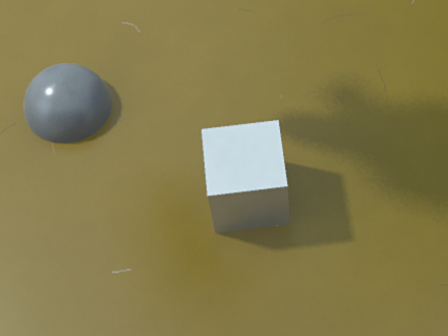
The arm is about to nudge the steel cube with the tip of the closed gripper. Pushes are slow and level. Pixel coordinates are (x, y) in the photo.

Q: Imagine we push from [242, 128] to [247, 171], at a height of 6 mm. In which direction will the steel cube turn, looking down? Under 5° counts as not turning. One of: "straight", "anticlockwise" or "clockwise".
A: straight
